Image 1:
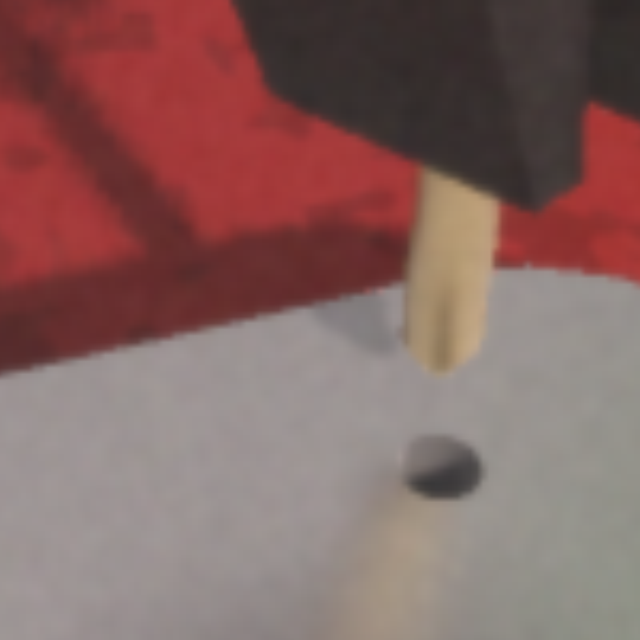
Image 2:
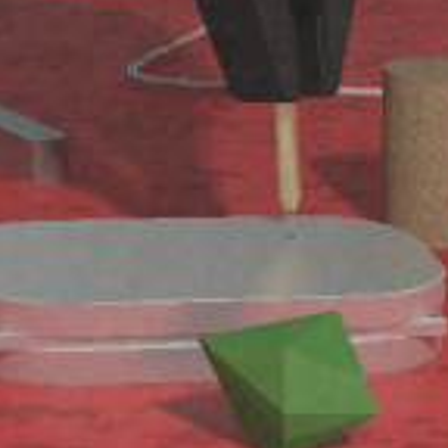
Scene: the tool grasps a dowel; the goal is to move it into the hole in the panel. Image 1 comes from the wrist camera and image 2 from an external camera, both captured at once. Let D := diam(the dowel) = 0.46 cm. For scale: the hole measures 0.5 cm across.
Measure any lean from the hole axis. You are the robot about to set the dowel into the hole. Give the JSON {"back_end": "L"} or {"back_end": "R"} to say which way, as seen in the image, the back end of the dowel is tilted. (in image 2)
{"back_end": "L"}

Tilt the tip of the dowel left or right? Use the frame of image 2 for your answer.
Left

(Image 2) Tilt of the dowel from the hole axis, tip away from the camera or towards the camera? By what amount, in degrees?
5° away

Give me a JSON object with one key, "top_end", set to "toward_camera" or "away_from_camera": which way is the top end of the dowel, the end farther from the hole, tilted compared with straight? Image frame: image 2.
{"top_end": "toward_camera"}

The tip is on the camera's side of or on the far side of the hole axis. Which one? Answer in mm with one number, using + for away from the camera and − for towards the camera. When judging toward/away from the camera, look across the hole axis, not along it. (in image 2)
+4.4

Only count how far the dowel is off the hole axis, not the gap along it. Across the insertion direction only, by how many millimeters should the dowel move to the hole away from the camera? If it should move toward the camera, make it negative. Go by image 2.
-4.4 mm
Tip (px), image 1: (437,363)
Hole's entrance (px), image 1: (439,467)
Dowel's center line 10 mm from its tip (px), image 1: (451,253)
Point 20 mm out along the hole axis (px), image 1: (495,219)
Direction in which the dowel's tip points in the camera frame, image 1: [-0.08, 0.70, 0.71]
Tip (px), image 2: (290,209)
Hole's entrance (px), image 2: (288,235)
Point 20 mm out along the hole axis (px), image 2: (292,137)
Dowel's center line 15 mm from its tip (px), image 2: (286,138)
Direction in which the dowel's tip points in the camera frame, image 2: [0.03, 0.91, 0.40]
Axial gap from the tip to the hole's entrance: 4.1 mm
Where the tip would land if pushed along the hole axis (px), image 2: (289,229)
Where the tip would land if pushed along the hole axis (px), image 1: (428,410)

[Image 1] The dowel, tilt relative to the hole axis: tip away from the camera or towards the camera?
Away
